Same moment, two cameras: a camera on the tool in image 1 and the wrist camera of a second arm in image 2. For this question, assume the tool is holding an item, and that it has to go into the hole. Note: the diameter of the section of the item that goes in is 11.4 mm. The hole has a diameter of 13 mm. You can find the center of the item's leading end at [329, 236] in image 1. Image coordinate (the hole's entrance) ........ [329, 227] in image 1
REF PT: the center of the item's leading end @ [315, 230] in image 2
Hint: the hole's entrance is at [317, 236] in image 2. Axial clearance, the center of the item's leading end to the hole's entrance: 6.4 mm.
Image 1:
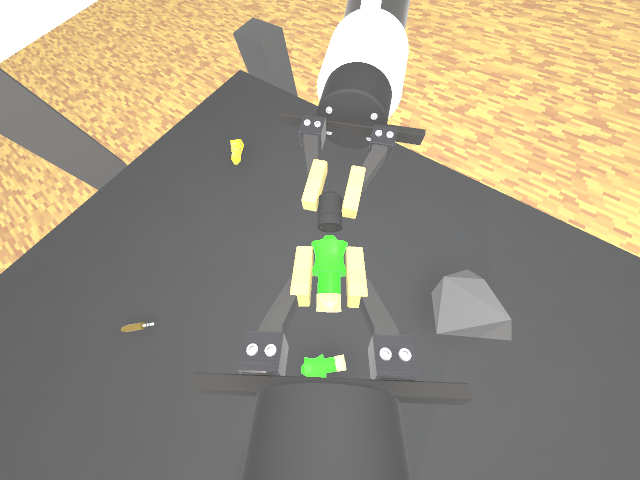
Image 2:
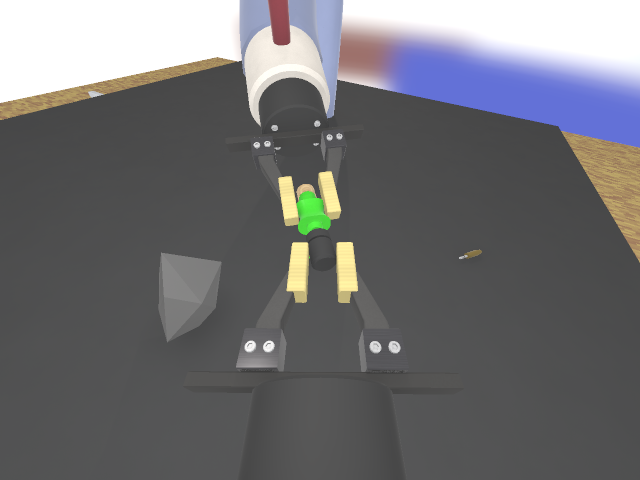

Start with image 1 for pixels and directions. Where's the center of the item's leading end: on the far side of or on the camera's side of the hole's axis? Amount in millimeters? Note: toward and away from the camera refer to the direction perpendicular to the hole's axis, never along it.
0.0 mm
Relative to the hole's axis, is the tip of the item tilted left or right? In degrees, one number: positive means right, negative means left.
0
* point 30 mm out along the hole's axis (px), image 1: [329, 271]
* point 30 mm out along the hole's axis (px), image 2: [310, 209]
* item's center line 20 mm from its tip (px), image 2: [311, 212]
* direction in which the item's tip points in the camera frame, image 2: [0.20, 0.72, -0.67]
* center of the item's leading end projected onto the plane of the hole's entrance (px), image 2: [317, 236]
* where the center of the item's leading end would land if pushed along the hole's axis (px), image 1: [329, 227]
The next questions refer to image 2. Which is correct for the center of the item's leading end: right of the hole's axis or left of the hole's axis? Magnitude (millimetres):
0.0 mm
